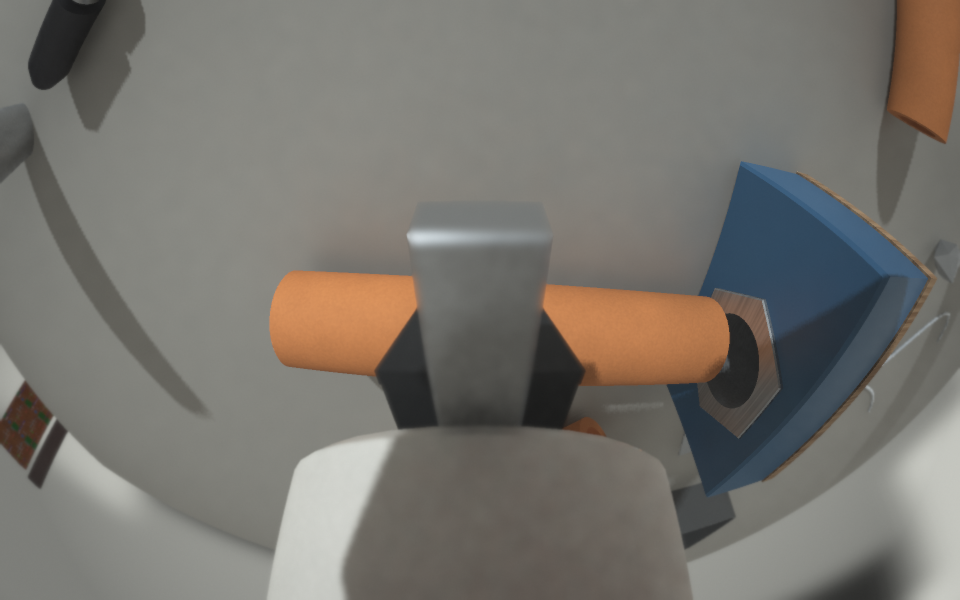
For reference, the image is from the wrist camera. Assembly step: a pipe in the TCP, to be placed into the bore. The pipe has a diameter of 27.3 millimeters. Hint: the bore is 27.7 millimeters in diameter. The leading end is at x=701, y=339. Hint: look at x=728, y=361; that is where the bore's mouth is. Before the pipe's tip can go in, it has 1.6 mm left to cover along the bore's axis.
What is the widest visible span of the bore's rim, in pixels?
95
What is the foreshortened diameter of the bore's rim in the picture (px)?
55
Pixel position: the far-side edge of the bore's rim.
x=703, y=362
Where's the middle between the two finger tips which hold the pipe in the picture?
x=479, y=322
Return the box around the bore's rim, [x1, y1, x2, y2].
[703, 313, 758, 408]
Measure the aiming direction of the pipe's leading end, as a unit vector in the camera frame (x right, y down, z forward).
[1.00, 0.06, 0.05]
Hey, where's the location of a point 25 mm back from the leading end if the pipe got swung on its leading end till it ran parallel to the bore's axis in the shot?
x=633, y=344
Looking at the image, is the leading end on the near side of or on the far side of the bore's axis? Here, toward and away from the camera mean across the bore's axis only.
Far side
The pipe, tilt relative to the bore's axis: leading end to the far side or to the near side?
Far side
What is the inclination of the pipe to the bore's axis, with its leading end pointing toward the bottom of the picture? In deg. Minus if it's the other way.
4
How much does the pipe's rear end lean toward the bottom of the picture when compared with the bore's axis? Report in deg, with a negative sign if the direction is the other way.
-4
